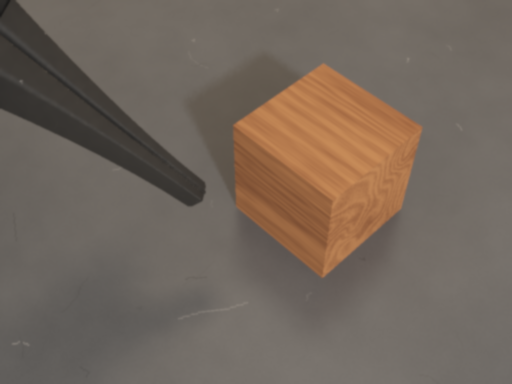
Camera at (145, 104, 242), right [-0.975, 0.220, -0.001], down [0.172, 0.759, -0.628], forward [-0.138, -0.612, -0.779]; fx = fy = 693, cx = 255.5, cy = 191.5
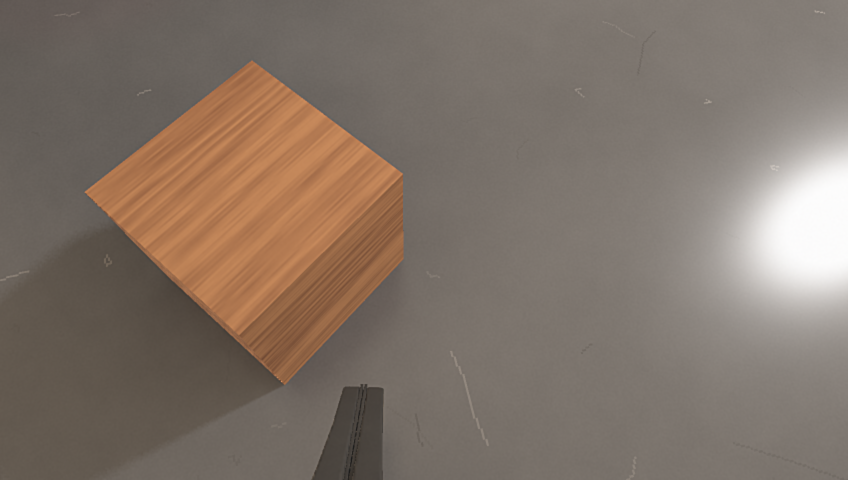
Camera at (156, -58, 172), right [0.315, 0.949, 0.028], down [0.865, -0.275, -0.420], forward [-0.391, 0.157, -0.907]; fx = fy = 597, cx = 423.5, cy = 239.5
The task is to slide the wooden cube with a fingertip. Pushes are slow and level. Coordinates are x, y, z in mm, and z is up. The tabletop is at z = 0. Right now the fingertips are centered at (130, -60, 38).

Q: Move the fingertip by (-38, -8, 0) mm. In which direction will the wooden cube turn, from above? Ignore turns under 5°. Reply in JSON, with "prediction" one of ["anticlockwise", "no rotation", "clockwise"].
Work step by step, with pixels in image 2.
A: The push goes from (364, 398) to (286, 256).
In image 2, it goes mostly up.
The center of mass is at (269, 230). Projected to the push's height, it's at (259, 209).
The push's line passes through the center of mass.
Pushing up, through the center of mass, slides it with almost no turn.
Answer: {"prediction": "no rotation"}
